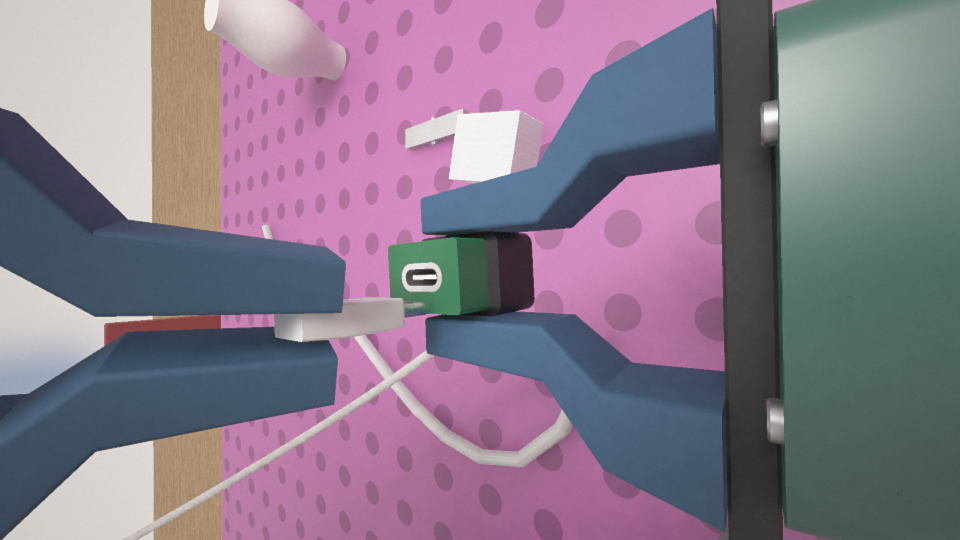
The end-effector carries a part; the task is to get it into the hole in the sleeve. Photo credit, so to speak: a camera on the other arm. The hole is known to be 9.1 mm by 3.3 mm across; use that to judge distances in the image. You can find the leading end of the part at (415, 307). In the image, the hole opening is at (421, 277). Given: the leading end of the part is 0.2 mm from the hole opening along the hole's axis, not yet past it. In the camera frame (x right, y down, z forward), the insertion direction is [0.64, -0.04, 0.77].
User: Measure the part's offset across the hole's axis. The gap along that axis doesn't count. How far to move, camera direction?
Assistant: 2.2 mm toward the camera.

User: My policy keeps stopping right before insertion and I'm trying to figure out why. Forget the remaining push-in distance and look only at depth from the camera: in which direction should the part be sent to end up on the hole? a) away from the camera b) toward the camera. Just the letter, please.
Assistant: b

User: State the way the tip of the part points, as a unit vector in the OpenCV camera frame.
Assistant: [0.64, -0.03, 0.77]

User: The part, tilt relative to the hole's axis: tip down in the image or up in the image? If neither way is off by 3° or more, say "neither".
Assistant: neither

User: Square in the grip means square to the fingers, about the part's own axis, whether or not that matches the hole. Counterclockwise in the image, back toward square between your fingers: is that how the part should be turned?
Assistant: No

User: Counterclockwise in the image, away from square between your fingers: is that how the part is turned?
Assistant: Yes

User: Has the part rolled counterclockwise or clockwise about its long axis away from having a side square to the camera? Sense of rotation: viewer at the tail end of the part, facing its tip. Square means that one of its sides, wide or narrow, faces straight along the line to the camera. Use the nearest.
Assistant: clockwise

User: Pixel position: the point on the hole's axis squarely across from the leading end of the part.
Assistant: (420, 277)

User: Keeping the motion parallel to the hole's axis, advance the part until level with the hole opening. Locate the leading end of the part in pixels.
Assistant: (416, 307)

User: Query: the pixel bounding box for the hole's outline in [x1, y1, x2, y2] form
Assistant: [405, 268, 437, 286]

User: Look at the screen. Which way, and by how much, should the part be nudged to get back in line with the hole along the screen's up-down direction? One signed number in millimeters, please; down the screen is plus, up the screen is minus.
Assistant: -5.7 mm

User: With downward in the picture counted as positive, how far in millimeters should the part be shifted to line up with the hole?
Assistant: -5.7 mm

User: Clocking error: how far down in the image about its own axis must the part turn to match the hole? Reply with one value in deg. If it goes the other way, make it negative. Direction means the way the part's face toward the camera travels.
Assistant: 0
